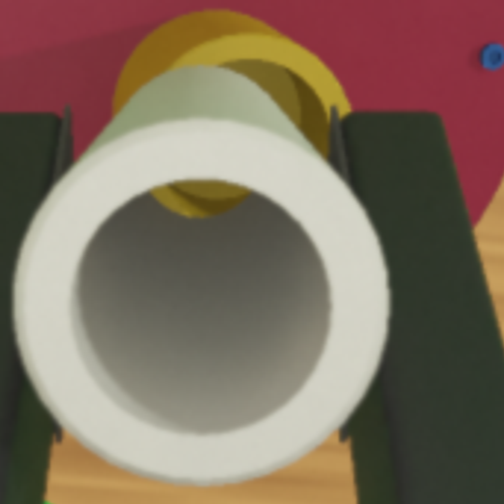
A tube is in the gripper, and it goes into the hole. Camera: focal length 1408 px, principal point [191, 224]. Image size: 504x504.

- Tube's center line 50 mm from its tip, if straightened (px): [283, 262]

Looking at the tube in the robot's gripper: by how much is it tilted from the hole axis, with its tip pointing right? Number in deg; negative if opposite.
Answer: 10.0
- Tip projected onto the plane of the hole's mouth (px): [195, 149]
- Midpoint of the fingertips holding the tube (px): [200, 194]
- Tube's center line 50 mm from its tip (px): [200, 201]
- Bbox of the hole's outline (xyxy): [158, 58, 331, 231]
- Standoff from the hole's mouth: 4.0 mm

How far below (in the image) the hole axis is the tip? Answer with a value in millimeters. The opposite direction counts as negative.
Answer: 0.1

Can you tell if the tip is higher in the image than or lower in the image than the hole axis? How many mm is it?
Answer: Lower, 0.1 mm

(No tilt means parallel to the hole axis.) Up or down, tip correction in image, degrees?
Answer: Up 7.8°

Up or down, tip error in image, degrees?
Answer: Down 7.8°
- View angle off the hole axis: 17.6°
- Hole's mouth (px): [245, 146]
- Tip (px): [200, 155]
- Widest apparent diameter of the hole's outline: 177 px
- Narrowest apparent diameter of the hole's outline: 167 px
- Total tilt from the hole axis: 12.7°
